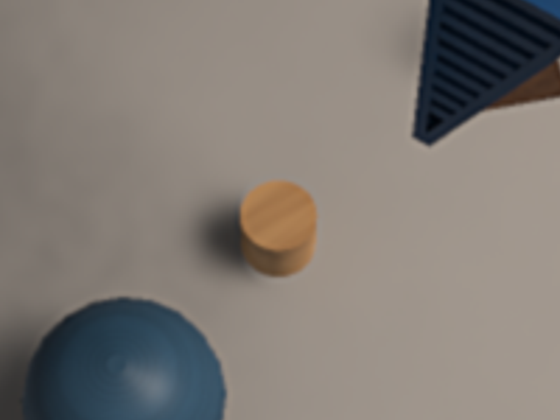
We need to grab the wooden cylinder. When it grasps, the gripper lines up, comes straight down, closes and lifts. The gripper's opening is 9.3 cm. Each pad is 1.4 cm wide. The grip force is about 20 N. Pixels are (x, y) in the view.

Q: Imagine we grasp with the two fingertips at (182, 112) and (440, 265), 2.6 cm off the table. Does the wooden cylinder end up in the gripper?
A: No
